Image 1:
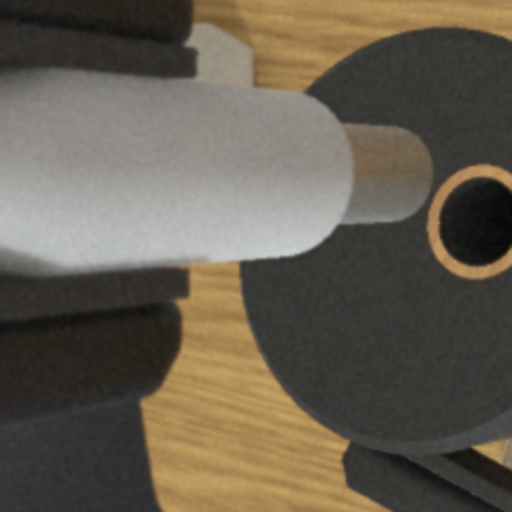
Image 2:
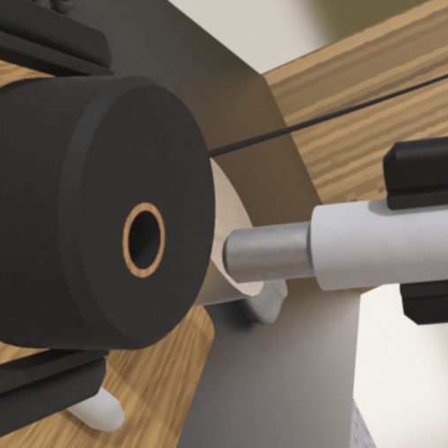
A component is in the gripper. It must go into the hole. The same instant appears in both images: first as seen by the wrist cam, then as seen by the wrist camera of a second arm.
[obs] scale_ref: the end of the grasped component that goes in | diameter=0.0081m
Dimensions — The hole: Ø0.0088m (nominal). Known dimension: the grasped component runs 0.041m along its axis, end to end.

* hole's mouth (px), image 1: (479,221)
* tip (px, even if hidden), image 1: (400,174)
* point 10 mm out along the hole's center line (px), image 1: (418,214)
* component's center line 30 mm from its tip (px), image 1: (93,171)
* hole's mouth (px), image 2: (145,239)
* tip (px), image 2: (229,256)
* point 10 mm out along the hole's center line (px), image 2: (211,239)
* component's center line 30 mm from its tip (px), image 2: (429,237)
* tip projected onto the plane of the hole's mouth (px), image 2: (152,256)
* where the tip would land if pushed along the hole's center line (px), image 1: (474,186)
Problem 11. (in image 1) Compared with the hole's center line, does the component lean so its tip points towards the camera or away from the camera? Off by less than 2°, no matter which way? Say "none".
none
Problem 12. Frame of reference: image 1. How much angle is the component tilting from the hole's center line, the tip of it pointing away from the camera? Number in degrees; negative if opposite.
-1
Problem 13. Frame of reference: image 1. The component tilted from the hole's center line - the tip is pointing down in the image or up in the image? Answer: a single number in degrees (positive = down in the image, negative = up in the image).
-6
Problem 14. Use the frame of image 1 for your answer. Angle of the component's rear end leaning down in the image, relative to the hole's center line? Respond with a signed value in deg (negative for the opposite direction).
6
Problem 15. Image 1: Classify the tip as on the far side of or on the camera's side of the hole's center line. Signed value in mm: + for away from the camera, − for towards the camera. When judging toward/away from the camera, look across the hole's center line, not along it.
1
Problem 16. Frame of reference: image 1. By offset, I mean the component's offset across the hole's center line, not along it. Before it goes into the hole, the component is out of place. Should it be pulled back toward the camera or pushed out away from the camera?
Pulled back
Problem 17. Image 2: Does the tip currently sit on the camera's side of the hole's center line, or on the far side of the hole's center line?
far side
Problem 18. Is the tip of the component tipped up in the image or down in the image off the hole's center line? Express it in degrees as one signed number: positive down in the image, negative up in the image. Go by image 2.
6
